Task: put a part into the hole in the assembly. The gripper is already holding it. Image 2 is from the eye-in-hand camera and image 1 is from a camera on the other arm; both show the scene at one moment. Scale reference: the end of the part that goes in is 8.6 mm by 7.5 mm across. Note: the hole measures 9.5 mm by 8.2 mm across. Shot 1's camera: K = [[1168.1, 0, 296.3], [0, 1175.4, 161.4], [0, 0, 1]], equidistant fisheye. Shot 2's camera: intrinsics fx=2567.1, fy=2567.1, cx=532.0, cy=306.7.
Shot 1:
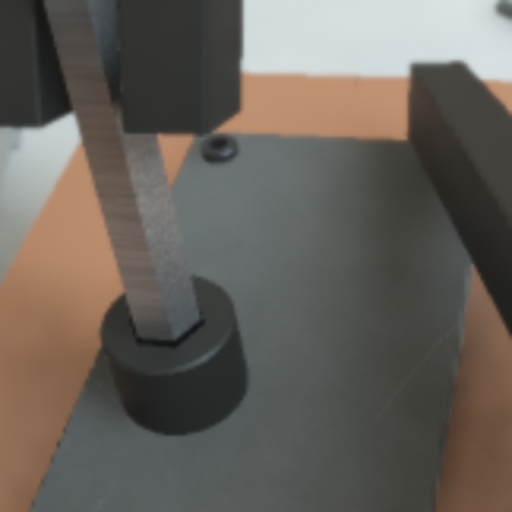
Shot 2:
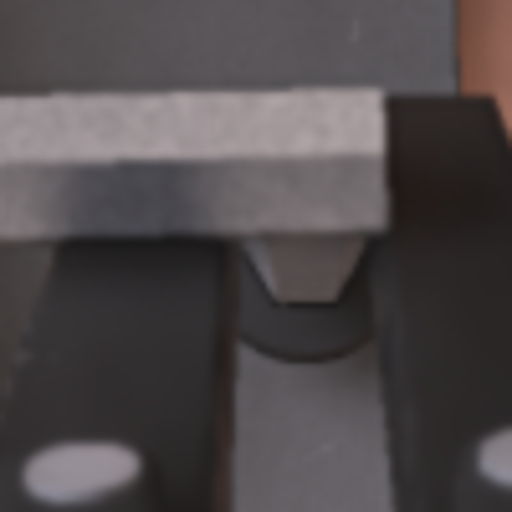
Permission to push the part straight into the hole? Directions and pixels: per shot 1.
Yes. It's lined up and straight, so slide it straight in.
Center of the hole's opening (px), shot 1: (166, 320)
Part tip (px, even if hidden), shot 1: (166, 318)
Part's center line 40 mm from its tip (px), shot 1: (90, 23)
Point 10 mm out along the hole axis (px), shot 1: (149, 257)
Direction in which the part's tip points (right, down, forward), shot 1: [0.11, 0.78, 0.62]
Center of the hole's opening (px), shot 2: (304, 253)
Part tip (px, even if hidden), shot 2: (305, 254)
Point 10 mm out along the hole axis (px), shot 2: (305, 242)
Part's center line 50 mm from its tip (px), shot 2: (302, 180)
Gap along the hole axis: 0.2 mm
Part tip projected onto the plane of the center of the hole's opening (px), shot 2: (305, 254)
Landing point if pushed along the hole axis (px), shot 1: (166, 319)
